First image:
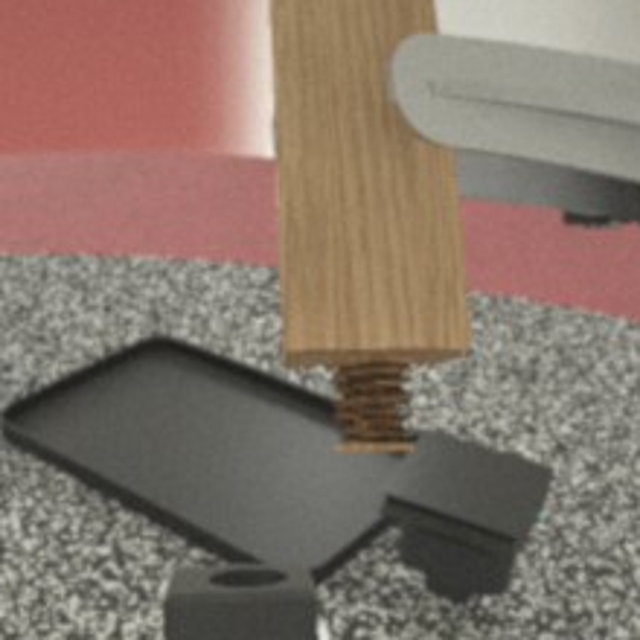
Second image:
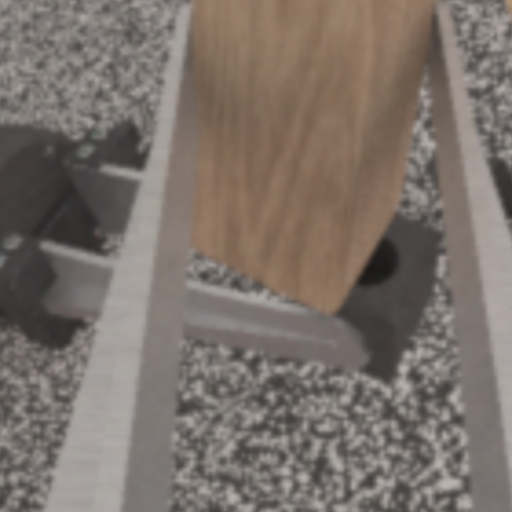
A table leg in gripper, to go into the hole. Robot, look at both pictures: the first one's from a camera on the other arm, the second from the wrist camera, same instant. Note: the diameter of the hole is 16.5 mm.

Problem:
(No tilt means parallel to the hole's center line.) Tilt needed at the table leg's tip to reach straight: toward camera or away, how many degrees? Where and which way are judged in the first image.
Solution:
Away, 5.6°

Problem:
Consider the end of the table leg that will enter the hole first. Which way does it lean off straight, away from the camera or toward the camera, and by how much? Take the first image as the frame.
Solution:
Toward the camera, 5.6°

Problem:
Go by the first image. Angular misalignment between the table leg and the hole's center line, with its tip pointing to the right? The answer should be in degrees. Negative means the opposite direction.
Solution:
+0.7

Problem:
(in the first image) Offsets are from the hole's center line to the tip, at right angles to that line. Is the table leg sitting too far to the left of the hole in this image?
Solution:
No

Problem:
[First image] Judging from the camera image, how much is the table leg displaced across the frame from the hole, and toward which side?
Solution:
25.4 mm toward the right

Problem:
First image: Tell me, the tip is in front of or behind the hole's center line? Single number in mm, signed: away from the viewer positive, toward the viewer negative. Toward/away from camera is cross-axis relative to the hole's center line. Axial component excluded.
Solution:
-4.7

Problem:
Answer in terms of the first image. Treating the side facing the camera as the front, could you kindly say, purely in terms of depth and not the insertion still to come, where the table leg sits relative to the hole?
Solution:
In front of it
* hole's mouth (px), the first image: [248, 577]
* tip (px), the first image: [373, 450]
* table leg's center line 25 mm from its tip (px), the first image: [368, 321]
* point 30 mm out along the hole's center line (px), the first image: [242, 430]
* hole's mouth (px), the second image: [366, 258]
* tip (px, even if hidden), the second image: [292, 266]
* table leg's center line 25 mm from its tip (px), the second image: [299, 201]
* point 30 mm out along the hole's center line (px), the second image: [368, 184]
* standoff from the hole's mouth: 26.0 mm
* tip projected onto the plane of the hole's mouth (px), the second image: [296, 327]
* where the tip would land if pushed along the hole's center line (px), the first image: [374, 581]

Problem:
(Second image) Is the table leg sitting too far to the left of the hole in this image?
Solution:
Yes

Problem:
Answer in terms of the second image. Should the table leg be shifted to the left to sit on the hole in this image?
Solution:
No
